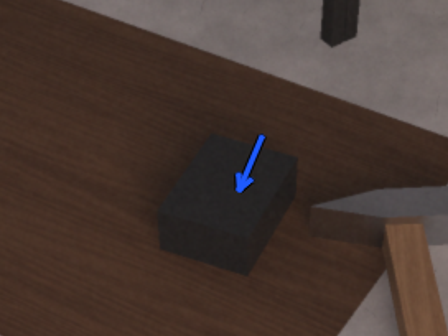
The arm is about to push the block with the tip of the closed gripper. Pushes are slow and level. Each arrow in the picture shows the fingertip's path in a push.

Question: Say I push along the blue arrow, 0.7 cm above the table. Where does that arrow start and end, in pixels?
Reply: From [261, 136] to [239, 189]

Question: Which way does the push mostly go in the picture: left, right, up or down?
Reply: down

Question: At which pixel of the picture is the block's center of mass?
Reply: [229, 203]

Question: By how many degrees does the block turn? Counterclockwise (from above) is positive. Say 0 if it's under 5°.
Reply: 0
